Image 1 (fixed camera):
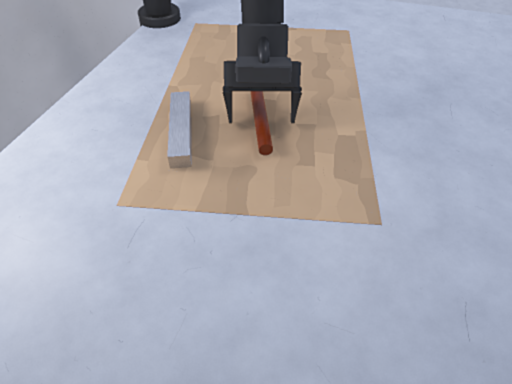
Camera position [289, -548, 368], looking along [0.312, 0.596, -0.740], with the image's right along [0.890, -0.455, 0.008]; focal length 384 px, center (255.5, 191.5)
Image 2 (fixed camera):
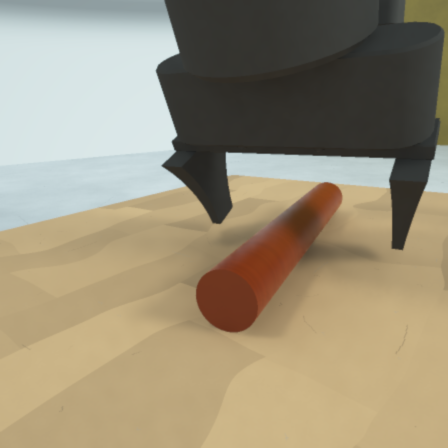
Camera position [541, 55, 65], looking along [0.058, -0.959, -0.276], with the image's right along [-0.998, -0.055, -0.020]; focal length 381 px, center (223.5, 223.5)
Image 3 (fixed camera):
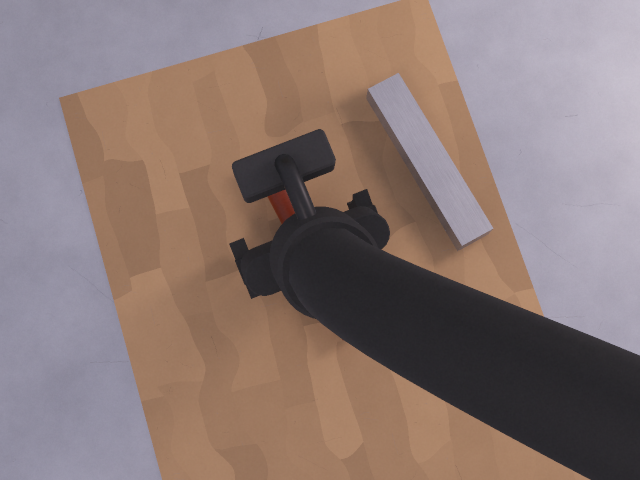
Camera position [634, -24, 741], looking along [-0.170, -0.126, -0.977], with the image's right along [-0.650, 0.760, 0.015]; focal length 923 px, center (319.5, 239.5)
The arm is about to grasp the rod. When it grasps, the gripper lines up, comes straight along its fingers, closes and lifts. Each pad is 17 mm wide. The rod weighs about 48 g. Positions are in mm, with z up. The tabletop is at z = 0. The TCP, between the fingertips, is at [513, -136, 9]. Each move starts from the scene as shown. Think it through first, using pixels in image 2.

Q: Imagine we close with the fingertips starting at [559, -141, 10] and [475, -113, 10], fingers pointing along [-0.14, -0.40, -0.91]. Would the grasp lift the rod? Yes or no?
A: Open fingertips: [213, 220] and [393, 236]
Their height above the table: 10 mm
Way in: clear.
The fingers overlap it by 16 mm from their tips.
Width at the pads: 20 mm
Once gripped, the pads press on it about 5° from head-on.
Weight: about 48 g
Center of mass: [294, 230]
The pads can hold that.
Answer: Yes

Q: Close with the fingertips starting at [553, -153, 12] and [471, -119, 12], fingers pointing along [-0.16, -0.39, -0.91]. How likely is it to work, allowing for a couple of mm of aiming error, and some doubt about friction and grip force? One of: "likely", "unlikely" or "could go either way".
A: Open fingertips: [225, 211] and [397, 227]
Their height above the table: 12 mm
Way in: clear.
The fingers overlap it by 13 mm from their tips.
Width at the pads: 20 mm
Once gripped, the pads press on it head-on.
Weight: about 48 g
Center of mass: [294, 230]
The pads can hold that.
Answer: likely

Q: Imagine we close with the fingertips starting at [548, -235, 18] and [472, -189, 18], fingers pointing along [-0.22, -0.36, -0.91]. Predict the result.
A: Open fingertips: [237, 178] and [355, 188]
Their height above the table: 18 mm
Way in: clear.
The fingers overlap it by 7 mm from their tips.
They meet a corner or a slope.
That's too steep for friction to hold.
Answer: It slips out as the fingers close.

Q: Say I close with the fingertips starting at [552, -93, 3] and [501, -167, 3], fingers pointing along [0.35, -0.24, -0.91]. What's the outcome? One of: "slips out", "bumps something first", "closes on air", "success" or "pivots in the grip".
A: Open fingertips: [222, 267] and [313, 219]
Their height above the table: 3 mm
Way in: a finger hits the rod at [255, 237].
Answer: bumps something first
